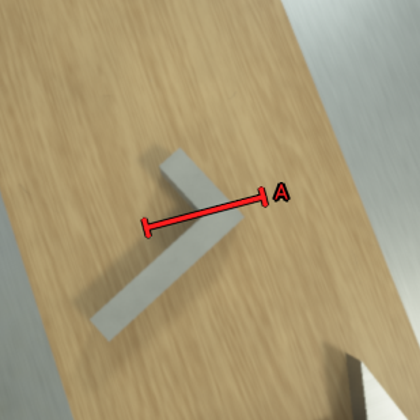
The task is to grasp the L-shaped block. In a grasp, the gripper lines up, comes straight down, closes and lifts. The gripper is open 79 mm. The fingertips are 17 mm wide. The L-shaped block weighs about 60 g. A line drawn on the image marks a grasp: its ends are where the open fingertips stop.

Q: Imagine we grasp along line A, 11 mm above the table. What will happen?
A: It's held firmly, and lifts cleanly.
